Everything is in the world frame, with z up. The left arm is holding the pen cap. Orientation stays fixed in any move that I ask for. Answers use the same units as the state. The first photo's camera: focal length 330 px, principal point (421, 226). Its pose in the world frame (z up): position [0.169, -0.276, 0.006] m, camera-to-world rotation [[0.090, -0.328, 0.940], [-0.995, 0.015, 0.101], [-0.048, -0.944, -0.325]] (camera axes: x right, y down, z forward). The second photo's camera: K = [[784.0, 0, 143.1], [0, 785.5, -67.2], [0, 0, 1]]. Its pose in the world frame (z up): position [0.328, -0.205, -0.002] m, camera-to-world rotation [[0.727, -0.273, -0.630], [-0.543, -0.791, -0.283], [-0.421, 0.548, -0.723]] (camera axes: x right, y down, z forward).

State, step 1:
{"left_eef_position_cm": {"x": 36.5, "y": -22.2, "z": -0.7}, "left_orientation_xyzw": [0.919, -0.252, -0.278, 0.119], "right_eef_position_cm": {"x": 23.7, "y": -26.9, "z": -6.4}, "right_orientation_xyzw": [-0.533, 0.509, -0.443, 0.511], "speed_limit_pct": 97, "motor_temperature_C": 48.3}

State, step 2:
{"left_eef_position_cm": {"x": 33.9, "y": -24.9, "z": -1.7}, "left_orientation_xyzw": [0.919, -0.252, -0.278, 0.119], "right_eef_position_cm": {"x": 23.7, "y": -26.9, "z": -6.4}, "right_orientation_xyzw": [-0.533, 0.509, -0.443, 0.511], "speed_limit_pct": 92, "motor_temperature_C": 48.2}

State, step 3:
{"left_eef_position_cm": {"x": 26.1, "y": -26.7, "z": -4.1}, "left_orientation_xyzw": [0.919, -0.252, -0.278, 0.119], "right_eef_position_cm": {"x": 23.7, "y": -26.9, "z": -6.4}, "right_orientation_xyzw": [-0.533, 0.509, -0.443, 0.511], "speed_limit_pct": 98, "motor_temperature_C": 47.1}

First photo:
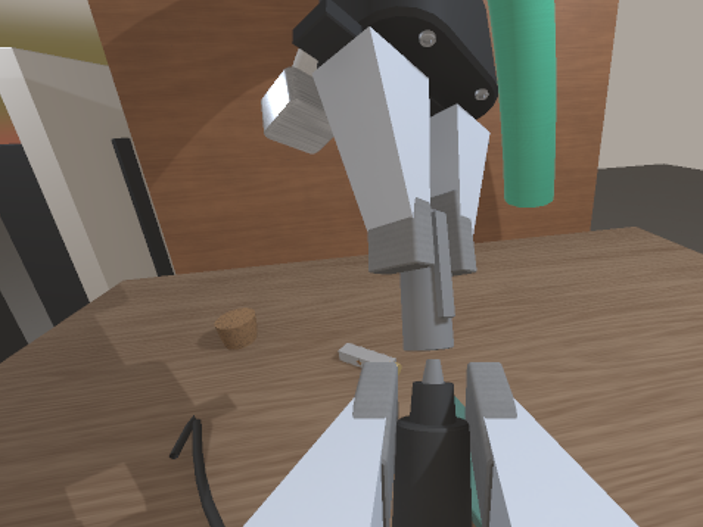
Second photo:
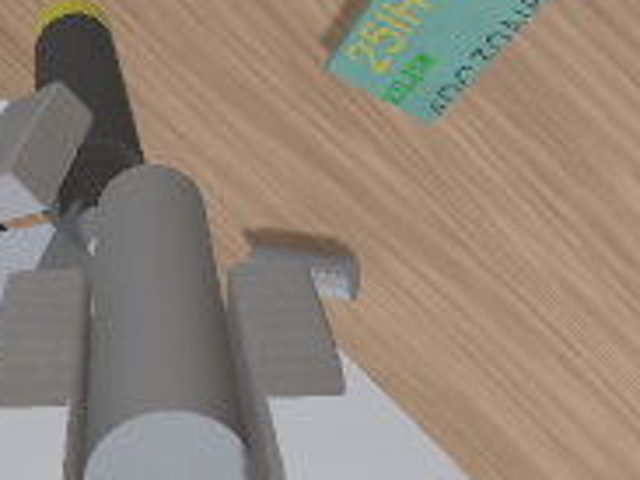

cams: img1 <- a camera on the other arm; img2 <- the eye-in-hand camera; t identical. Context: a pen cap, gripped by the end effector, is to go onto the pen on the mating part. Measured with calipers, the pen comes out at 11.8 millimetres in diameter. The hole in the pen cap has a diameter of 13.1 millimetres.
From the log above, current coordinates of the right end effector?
{"x": 23.7, "y": -26.9, "z": -6.4}
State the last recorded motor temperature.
47.1 C
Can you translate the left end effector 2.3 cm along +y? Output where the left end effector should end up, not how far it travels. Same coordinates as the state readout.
{"x": 26.1, "y": -24.4, "z": -4.1}
